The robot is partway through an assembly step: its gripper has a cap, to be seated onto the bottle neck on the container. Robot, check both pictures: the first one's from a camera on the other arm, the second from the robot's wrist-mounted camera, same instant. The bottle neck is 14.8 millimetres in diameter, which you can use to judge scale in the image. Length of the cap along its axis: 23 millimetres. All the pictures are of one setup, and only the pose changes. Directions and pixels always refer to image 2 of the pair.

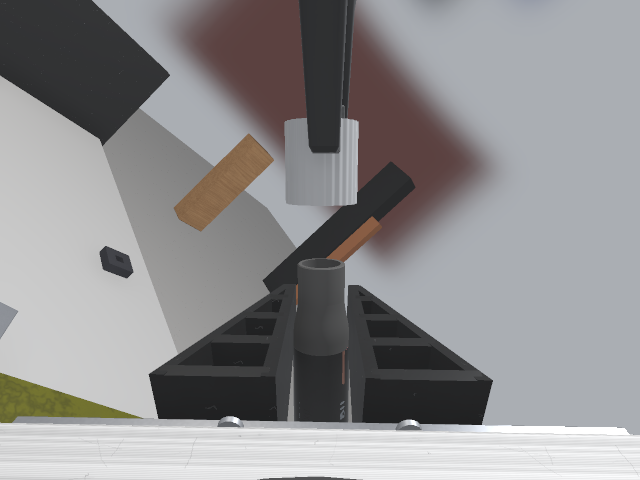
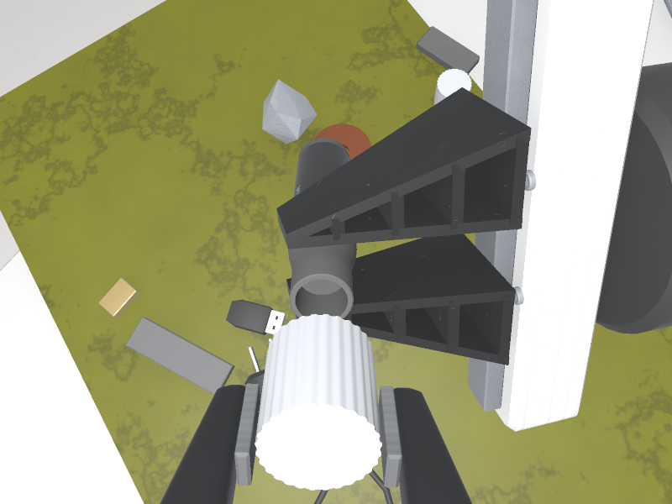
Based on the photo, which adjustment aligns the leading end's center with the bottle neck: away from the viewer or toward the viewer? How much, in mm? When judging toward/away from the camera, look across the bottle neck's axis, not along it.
0 mm
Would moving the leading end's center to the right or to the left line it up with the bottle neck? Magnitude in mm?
0 mm
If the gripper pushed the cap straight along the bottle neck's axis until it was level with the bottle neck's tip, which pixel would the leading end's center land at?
(321, 301)
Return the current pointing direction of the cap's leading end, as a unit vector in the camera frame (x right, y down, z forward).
[0.00, -0.51, 0.86]
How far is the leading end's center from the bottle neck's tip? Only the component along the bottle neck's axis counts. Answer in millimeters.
19 mm

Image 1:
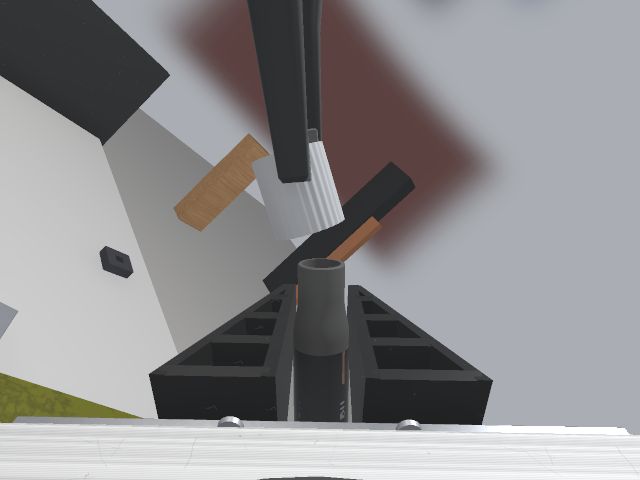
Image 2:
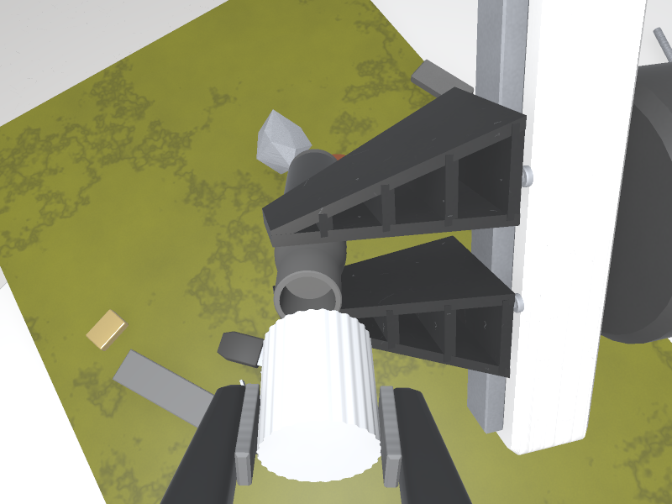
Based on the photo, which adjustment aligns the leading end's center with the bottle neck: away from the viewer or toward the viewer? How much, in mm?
3 mm toward
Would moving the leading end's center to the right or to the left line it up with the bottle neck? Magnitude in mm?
2 mm left
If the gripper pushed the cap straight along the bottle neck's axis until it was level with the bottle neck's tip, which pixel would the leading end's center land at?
(318, 313)
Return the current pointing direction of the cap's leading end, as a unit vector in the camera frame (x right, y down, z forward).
[-0.03, -0.68, 0.73]
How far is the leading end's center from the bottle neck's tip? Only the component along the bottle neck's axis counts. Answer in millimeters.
11 mm

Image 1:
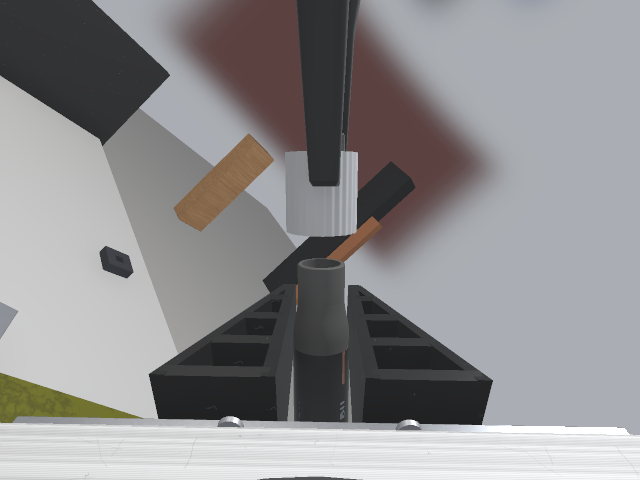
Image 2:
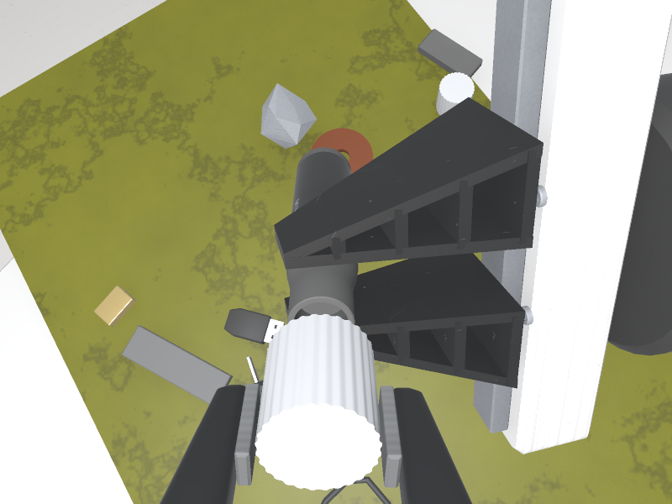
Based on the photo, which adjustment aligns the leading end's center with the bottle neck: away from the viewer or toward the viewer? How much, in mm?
0 mm
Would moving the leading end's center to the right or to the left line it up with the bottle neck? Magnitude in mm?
0 mm
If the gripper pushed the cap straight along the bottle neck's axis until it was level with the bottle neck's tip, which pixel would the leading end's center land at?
(321, 324)
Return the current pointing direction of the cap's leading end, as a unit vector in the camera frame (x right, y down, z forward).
[0.00, -0.51, 0.86]
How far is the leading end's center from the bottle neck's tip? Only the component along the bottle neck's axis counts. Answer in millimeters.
10 mm

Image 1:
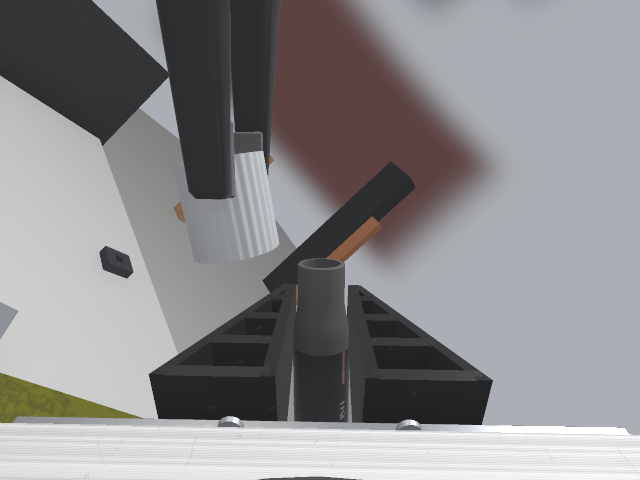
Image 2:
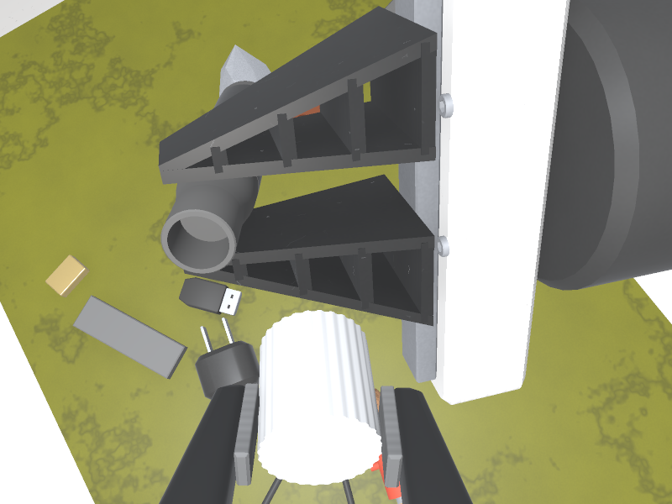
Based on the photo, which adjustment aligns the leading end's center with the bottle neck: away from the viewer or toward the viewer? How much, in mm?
15 mm toward
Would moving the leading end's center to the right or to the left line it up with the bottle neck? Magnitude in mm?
26 mm left
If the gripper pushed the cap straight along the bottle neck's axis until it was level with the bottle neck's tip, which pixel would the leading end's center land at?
(314, 321)
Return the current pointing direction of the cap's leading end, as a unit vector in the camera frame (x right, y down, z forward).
[-0.07, -0.63, 0.77]
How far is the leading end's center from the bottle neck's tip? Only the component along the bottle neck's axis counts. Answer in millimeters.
8 mm
